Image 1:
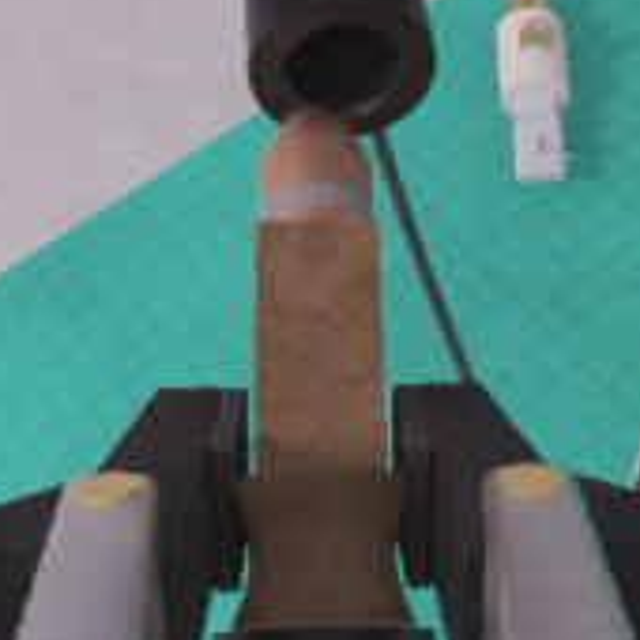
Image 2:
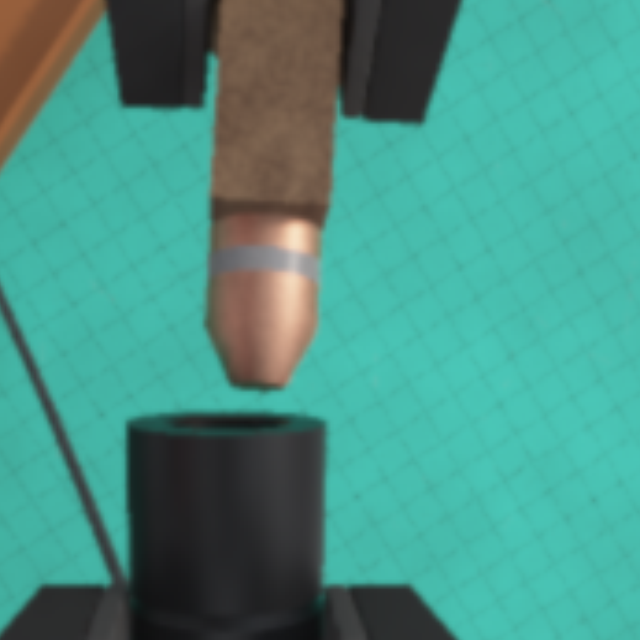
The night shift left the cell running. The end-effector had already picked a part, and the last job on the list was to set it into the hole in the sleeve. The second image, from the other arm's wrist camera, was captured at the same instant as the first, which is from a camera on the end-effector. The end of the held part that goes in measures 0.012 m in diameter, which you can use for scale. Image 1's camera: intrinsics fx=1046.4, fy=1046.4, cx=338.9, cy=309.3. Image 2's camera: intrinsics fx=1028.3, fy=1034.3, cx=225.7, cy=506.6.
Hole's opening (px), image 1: (342, 72)
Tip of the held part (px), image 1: (315, 118)
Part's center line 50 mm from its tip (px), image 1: (323, 586)
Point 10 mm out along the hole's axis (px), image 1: (350, 139)
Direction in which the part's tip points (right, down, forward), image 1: [-0.02, -0.94, 0.34]
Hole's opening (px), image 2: (226, 421)
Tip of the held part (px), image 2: (257, 386)
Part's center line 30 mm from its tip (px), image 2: (272, 108)
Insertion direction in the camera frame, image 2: [0.00, 0.98, 0.20]
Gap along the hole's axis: 3 mm
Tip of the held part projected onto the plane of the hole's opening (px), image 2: (256, 417)
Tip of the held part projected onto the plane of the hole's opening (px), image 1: (313, 97)

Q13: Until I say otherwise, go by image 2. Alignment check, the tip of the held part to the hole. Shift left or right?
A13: Left

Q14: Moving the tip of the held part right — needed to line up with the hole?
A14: No

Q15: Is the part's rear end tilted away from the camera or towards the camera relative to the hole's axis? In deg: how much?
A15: Away, 15°

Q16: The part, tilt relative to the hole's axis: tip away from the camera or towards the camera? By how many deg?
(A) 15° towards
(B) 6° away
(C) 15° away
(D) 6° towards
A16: A

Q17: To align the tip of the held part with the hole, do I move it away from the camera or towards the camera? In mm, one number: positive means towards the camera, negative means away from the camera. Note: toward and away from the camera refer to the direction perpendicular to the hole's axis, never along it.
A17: +4

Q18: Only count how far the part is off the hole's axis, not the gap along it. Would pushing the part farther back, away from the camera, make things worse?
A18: Yes

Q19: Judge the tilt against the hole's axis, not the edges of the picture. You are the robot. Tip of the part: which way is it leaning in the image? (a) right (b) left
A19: b

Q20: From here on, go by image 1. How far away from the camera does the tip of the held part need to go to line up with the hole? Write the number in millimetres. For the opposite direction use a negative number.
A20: -3
